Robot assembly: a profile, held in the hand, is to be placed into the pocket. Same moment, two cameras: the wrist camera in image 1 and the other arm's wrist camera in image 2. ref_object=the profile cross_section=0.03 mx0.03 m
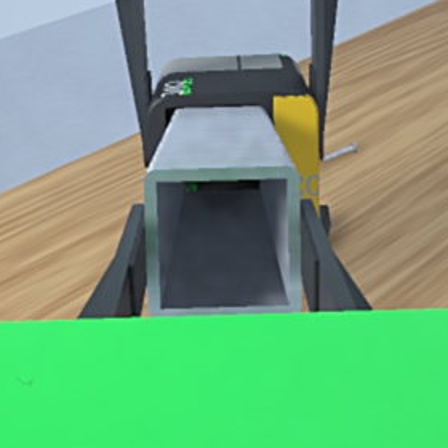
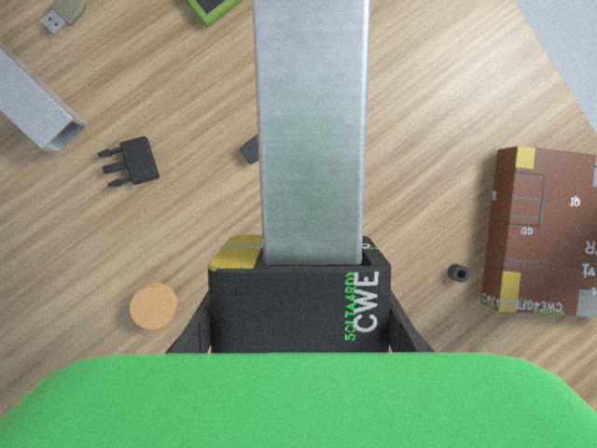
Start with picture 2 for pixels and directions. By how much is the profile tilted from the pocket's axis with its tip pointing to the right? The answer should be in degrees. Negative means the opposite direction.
0.2

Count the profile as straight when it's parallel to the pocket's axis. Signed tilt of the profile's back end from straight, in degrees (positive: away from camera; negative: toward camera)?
-9.5°

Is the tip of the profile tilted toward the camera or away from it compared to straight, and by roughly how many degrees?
Away from the camera, 9.5°

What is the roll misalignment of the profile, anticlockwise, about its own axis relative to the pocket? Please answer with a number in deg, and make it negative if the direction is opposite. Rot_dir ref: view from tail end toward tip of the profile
-0.9
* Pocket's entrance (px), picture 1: x=213, y=150
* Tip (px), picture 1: x=221, y=152
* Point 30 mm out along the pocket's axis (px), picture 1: x=212, y=184
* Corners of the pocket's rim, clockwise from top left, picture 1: x=164, y=107, x=258, y=103, x=261, y=191, x=170, y=195
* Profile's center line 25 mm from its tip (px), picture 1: x=221, y=167
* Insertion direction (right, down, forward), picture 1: [-0.01, -0.24, 0.97]
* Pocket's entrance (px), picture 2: x=319, y=253
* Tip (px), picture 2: x=311, y=246
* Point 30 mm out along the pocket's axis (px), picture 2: x=319, y=163
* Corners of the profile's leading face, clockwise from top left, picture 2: x=270, y=231, x=352, y=230, x=362, y=264, x=262, y=265
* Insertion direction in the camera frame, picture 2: [0.00, 0.99, 0.17]
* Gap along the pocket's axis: 3 mm
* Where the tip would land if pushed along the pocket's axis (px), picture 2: x=311, y=253
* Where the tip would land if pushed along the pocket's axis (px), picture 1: x=221, y=150
